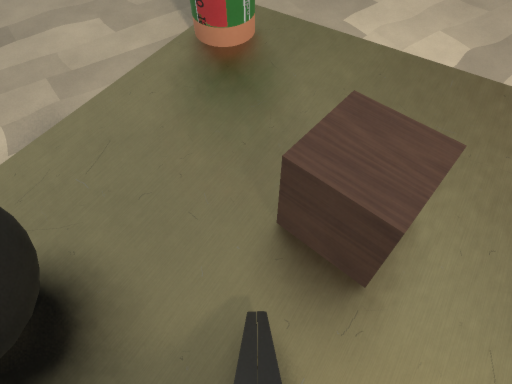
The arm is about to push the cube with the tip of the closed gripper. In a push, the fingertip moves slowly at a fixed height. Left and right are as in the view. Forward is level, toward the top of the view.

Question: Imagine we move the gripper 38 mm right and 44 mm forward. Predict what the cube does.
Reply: It slides along with almost no turn.
